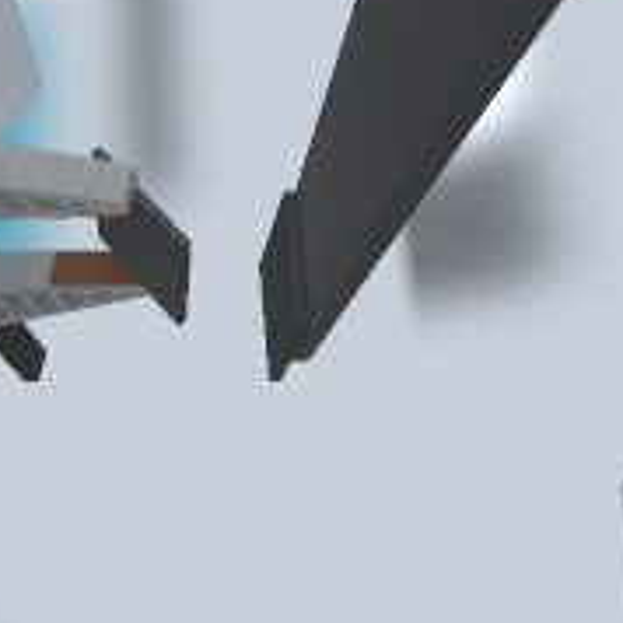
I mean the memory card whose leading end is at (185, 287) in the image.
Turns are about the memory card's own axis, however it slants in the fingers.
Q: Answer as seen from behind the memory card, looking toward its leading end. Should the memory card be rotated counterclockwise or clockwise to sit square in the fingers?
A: Clockwise
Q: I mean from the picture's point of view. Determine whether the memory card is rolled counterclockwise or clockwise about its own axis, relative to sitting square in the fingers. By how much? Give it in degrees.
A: Clockwise, 16°
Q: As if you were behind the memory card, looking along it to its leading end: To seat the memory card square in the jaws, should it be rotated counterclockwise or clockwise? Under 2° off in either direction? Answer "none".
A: Clockwise
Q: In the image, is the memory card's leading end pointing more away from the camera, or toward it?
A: Toward
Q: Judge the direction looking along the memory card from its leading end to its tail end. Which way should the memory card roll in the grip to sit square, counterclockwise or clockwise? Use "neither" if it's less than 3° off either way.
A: Counterclockwise
